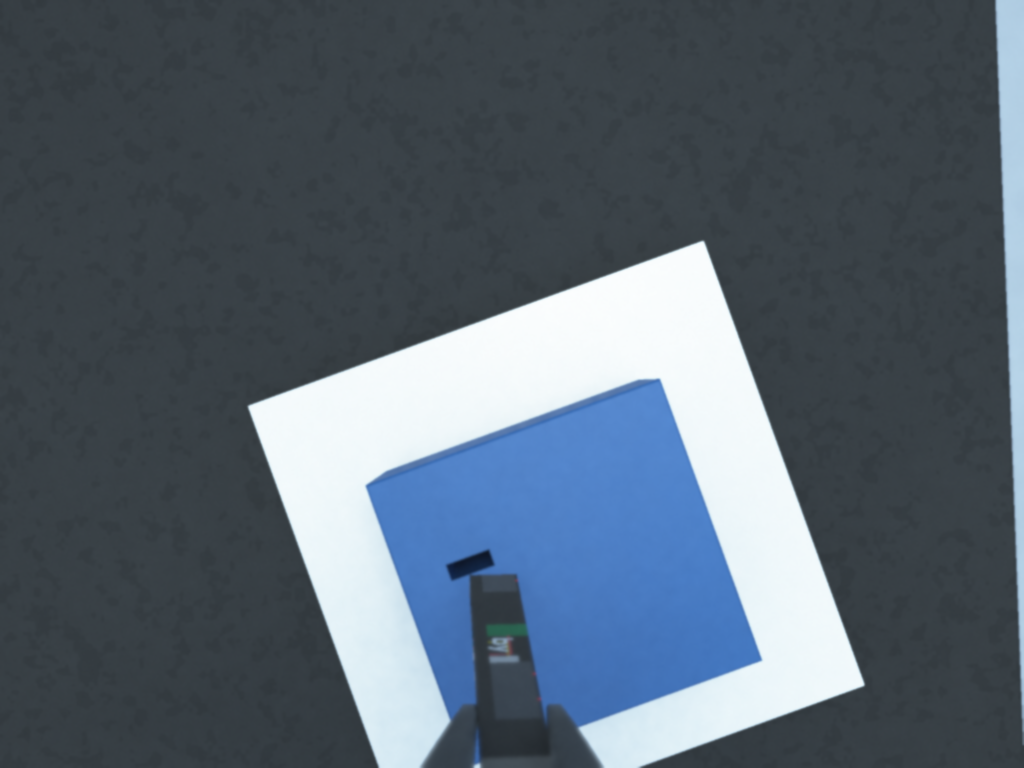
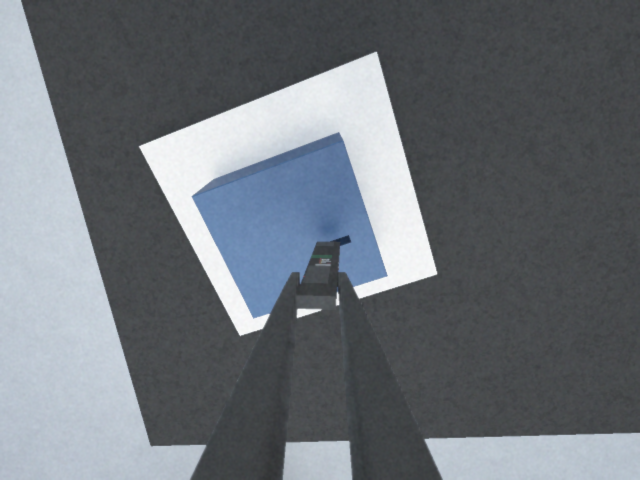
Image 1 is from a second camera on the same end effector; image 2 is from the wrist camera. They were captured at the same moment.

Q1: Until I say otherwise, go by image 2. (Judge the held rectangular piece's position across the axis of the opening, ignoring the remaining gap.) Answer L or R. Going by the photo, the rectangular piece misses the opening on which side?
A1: L
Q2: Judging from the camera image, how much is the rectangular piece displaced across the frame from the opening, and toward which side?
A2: 5.2 mm toward the left
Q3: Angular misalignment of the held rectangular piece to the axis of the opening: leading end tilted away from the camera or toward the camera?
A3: away
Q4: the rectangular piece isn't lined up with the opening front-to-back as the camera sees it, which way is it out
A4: forward, toward the camera
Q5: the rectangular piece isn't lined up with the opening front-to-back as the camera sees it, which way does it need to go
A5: back, away from the camera
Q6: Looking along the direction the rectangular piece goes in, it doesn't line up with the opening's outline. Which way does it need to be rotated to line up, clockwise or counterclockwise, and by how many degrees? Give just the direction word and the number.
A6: counterclockwise 20
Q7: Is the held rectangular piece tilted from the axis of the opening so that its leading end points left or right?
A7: right
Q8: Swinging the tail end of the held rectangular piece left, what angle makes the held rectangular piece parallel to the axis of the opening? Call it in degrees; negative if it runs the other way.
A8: -3
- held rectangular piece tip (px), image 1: (493, 582)
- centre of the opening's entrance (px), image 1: (470, 565)
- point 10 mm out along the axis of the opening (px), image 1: (468, 573)
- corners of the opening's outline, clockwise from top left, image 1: (445, 564), (489, 549), (495, 565), (451, 581)
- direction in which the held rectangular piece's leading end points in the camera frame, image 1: [-0.07, -0.18, 0.98]
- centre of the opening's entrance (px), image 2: (339, 242)
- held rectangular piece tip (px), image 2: (328, 245)
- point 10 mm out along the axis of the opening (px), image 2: (340, 250)
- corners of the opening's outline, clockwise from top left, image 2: (327, 242), (348, 234), (351, 242), (330, 249)
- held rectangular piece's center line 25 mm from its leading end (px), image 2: (325, 259)
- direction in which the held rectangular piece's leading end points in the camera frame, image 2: [0.07, -0.20, 0.98]
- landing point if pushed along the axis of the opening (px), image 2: (328, 238)
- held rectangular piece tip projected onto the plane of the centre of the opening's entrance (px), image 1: (493, 574)
